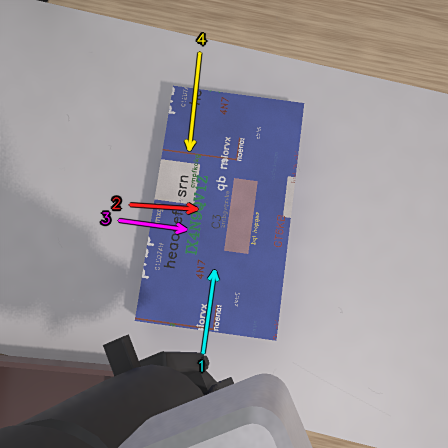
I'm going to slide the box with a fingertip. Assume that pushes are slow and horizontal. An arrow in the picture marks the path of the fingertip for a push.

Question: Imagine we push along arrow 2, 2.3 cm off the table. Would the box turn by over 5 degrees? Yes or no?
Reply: No
